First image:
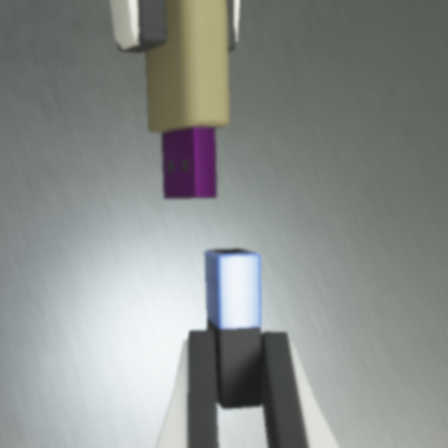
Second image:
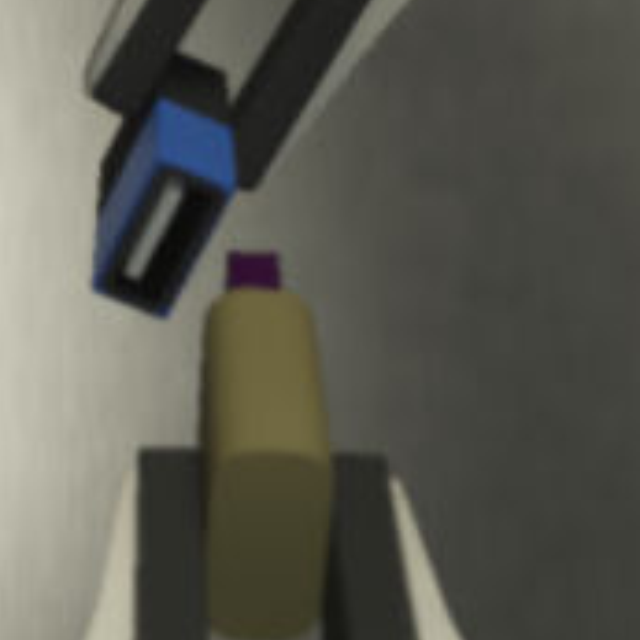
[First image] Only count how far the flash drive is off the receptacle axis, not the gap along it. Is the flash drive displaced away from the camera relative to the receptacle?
No

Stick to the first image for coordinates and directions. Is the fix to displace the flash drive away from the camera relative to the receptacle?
Yes

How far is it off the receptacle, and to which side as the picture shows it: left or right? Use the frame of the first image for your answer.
7.3 mm to the left

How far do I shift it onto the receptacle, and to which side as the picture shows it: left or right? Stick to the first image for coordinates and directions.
7.3 mm to the right
